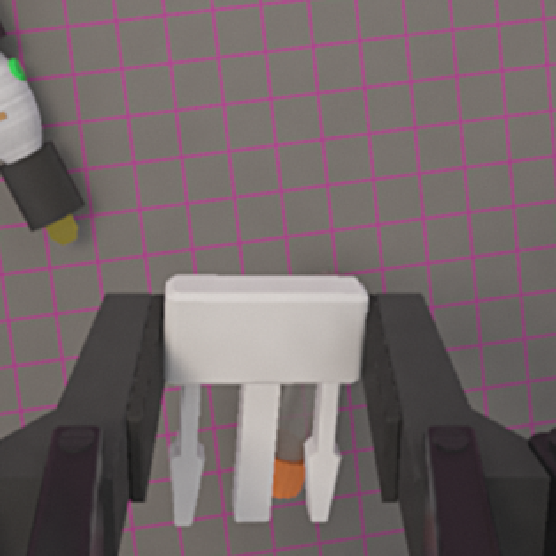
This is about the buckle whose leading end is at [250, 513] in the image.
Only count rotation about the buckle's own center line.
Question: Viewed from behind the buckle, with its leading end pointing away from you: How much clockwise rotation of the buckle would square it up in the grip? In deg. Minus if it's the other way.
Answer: 7
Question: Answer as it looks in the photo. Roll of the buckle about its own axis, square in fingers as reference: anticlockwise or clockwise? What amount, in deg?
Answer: 7 degrees anticlockwise
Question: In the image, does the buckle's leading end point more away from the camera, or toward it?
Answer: away
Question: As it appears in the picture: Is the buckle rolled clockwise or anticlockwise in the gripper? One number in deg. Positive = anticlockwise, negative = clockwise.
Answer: 7
